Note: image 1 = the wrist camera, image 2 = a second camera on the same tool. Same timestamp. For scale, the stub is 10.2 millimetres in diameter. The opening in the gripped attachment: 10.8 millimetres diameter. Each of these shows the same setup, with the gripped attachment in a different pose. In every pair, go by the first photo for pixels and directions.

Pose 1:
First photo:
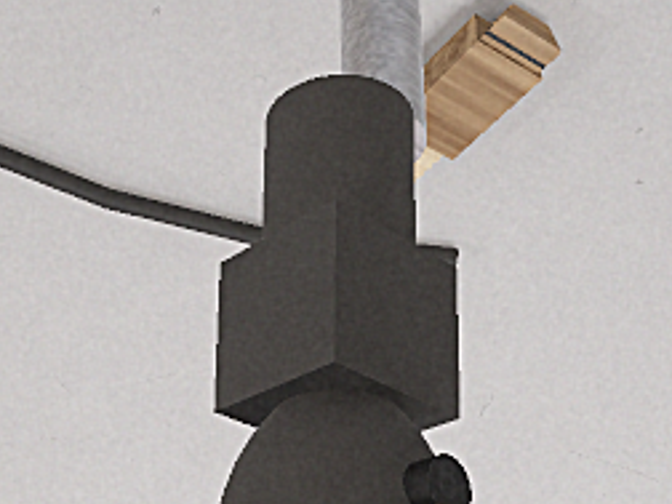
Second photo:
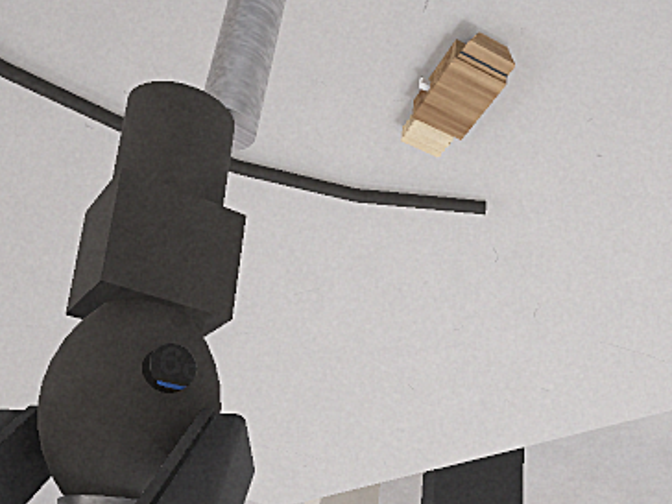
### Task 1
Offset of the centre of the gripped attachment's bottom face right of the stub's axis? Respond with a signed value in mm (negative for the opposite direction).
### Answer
-5
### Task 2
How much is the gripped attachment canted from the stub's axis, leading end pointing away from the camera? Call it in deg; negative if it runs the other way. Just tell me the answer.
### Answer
-9
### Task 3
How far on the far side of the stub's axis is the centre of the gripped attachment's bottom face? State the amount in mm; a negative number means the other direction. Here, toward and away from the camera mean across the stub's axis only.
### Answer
-5
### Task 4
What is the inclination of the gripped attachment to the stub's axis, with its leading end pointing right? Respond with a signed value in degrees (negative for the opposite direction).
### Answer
+1

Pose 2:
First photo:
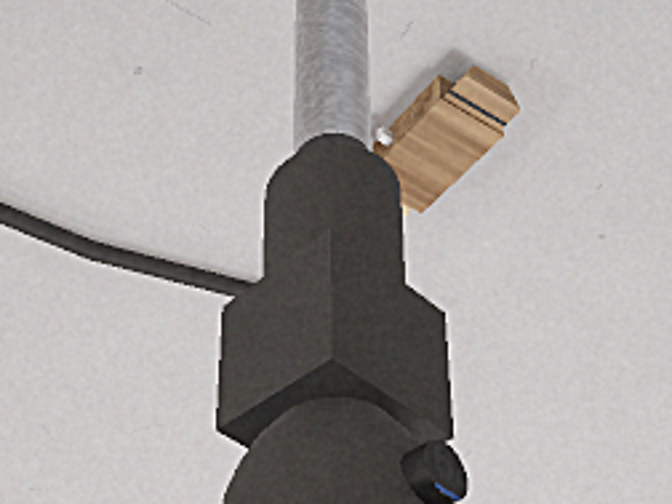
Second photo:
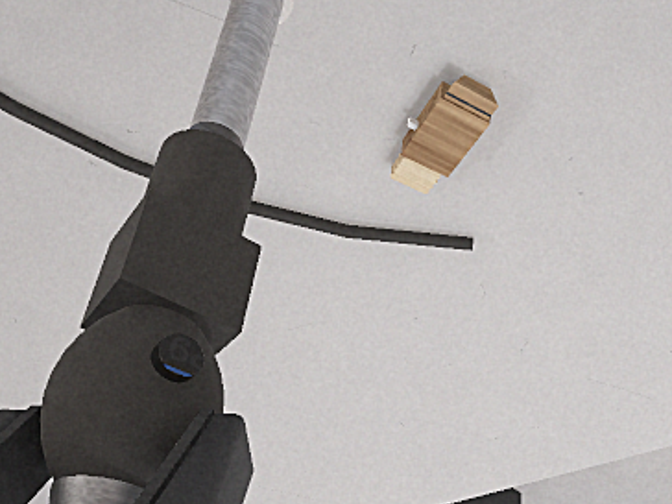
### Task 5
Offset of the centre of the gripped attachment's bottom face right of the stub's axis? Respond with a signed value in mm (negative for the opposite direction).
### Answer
0
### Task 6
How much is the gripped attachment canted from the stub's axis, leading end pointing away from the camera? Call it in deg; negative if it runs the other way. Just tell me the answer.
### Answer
0
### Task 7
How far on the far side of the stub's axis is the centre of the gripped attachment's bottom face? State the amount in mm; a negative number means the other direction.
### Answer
0
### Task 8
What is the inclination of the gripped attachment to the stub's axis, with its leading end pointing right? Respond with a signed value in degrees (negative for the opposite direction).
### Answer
0
